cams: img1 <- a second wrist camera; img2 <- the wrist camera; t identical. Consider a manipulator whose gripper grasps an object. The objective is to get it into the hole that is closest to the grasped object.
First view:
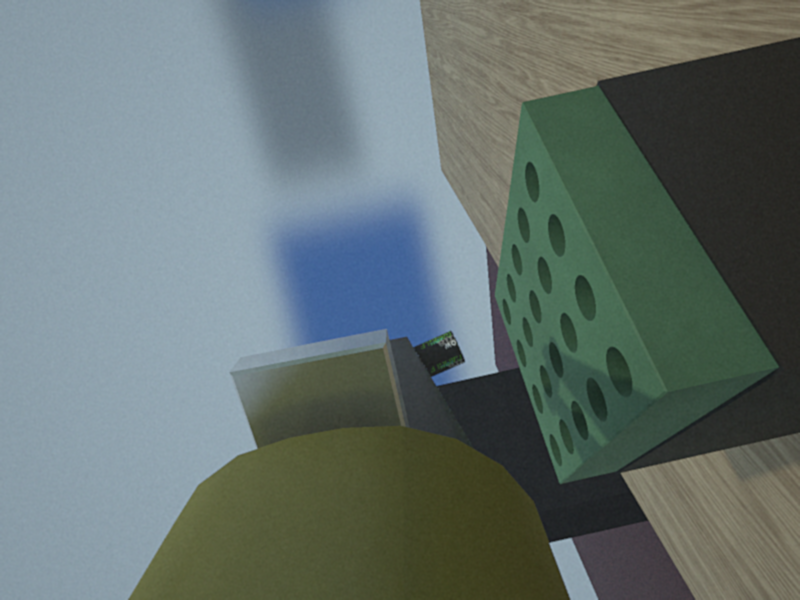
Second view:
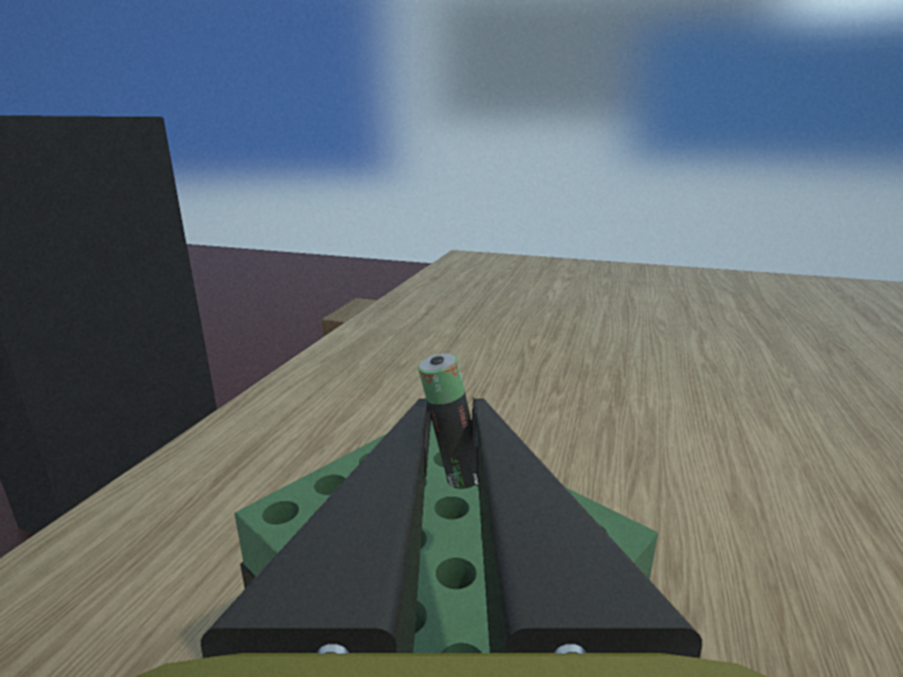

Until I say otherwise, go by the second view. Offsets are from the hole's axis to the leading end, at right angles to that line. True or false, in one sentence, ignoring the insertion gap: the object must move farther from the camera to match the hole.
False, it must not move farther from the camera.

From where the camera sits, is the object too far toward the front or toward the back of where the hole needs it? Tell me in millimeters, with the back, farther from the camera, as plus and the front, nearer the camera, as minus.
+3.1 mm

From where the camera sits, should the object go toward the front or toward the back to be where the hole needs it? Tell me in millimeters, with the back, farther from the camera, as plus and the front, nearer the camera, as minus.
-3.1 mm

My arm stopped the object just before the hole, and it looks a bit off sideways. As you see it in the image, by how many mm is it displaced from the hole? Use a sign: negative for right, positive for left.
-3.4 mm

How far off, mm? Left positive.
-3.4 mm

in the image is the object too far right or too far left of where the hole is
too far right

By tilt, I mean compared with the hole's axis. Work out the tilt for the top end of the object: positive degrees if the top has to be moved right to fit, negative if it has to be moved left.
+11.8°
